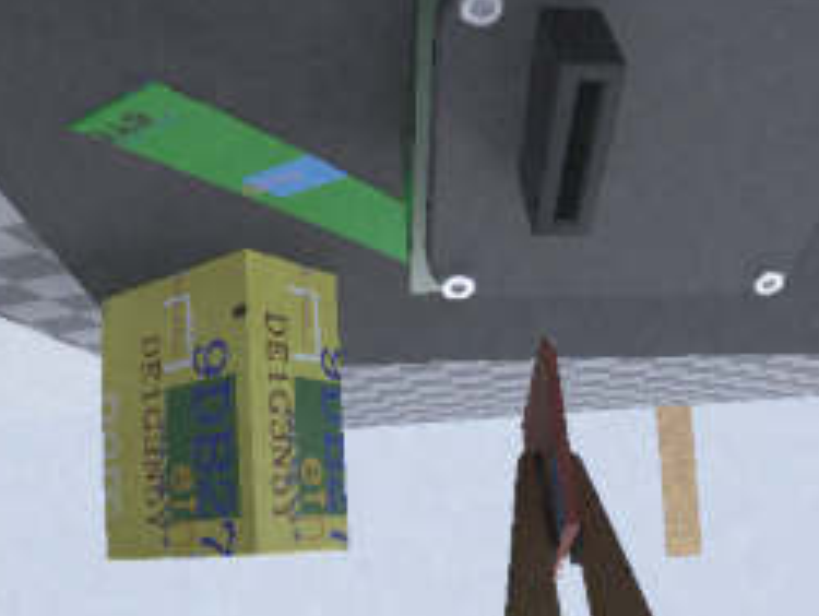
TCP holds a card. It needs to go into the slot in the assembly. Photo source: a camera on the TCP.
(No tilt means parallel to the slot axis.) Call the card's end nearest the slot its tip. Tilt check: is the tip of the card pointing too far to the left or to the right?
right
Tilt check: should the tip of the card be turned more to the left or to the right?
left
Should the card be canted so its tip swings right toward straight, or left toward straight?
Left
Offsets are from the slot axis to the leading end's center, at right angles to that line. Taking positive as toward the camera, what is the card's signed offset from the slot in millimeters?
-39 mm
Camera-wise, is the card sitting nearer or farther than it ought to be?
farther
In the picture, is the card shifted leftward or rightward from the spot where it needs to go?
It's shifted leftward.
